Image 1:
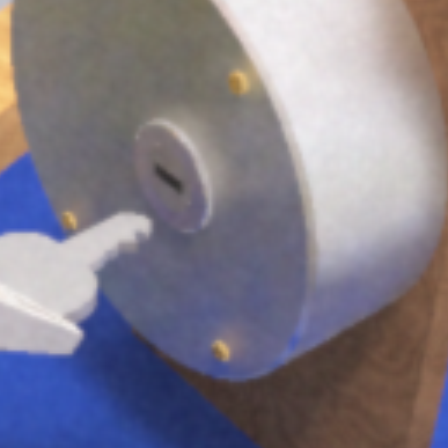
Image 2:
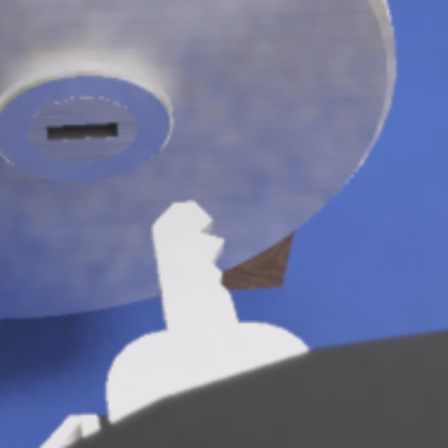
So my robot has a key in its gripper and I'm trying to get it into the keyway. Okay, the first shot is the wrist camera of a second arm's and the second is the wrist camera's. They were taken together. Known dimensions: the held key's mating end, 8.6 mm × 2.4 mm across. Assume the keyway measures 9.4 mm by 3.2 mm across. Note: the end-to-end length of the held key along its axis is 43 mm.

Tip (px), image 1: (146, 223)
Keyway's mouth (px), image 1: (168, 178)
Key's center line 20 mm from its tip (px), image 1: (64, 265)
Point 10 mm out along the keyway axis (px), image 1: (129, 196)
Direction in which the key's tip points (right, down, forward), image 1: [0.71, -0.43, 0.56]
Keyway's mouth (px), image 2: (82, 131)
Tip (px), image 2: (183, 207)
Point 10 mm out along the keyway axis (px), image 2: (86, 194)
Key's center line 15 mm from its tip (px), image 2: (200, 310)
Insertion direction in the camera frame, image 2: [-0.05, -0.88, 0.46]
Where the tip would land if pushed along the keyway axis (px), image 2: (173, 112)
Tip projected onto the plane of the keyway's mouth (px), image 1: (206, 195)
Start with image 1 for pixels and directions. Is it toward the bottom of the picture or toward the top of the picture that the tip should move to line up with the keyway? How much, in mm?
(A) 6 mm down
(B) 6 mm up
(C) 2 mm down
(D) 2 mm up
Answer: B
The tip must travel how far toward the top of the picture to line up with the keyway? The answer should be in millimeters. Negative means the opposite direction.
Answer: +6
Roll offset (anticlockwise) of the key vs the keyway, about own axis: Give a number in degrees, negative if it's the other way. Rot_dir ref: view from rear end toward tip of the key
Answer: 0
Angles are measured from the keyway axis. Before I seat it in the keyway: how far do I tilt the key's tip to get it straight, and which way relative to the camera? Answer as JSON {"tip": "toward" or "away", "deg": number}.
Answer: {"tip": "toward", "deg": 2}
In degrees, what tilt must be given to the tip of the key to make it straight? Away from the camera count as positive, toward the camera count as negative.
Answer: -2°
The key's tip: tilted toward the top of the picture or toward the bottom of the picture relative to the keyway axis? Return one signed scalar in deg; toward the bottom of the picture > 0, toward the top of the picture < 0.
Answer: -2
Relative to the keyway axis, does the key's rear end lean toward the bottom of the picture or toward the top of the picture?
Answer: Down
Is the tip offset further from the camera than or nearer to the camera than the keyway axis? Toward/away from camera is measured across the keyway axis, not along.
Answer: Nearer
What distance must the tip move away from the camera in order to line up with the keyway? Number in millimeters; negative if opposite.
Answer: +11
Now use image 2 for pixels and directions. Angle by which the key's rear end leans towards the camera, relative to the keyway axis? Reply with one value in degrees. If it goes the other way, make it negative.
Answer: 0
